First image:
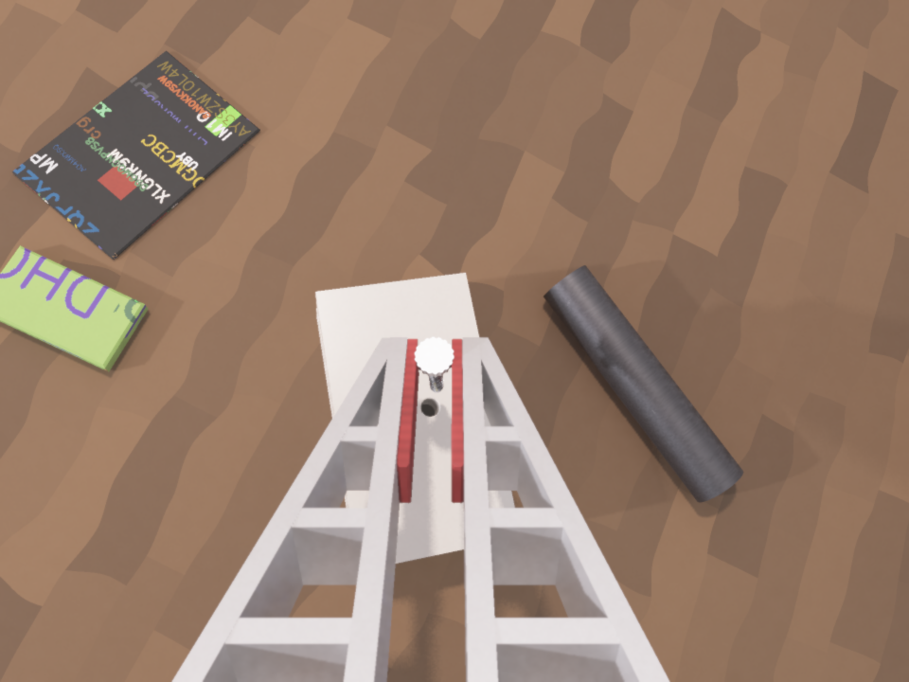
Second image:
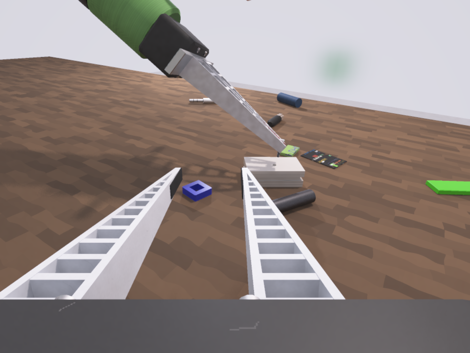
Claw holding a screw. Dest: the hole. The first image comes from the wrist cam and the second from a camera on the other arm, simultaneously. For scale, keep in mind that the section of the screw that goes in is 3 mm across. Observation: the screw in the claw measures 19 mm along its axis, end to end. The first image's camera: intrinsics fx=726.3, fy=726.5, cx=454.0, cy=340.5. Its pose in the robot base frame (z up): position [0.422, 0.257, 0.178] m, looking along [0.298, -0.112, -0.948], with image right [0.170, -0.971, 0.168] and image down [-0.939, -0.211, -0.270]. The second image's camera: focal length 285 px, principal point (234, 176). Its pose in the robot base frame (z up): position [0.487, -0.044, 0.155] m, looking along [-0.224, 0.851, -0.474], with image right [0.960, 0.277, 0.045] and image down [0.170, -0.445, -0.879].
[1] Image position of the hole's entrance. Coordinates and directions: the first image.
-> (430, 407)
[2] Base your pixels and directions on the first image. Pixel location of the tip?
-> (436, 386)
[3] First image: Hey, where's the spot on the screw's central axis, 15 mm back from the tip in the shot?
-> (434, 363)
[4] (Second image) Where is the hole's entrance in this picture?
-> (274, 164)
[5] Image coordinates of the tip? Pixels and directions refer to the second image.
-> (277, 157)
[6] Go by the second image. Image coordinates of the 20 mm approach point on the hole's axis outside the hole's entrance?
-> (276, 148)
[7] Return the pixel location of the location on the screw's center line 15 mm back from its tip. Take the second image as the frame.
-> (280, 143)
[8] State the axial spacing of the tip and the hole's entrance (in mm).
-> 9.7 mm
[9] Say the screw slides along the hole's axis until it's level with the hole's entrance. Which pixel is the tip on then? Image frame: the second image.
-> (276, 165)
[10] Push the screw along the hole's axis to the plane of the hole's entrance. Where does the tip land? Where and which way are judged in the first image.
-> (430, 395)
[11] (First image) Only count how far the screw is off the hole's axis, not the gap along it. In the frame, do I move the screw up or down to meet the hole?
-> down
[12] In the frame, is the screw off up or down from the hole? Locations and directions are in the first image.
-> up
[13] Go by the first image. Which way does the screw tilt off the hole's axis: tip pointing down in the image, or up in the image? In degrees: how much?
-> Down, 4.9°
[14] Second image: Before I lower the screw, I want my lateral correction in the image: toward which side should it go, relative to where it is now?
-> The left.
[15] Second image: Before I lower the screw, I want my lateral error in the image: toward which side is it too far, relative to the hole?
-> The right.
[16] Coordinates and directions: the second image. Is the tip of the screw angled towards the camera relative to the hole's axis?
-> Yes
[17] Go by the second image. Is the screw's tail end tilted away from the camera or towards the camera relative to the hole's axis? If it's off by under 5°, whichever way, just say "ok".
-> Away
